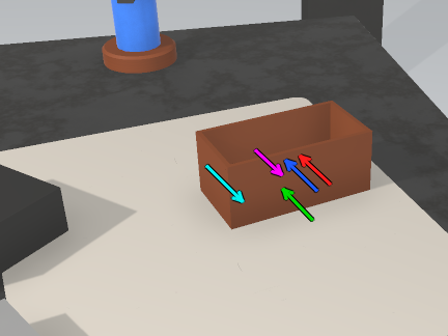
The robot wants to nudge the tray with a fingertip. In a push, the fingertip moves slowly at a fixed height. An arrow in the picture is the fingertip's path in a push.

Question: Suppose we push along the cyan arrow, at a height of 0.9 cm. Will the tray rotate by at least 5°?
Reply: Yes.
